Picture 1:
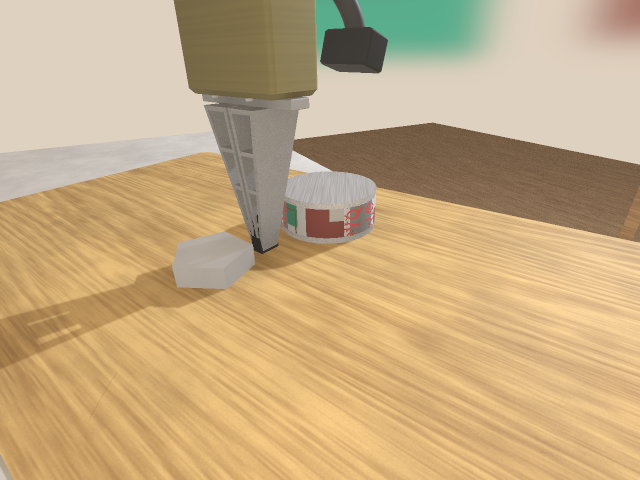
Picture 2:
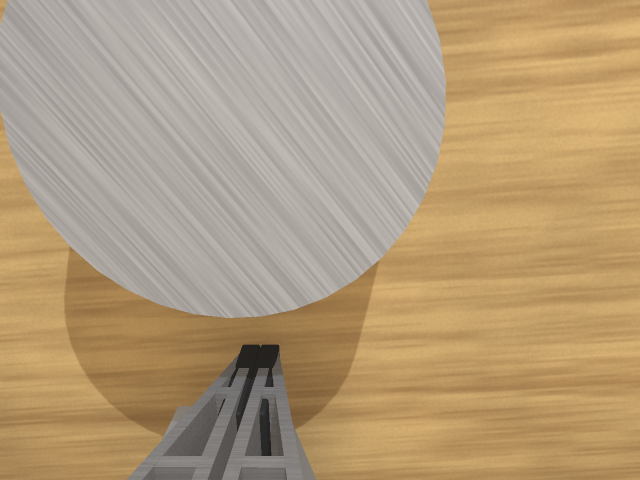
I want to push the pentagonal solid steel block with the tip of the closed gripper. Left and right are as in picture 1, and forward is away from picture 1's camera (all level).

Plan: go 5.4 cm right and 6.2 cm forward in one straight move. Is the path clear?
No
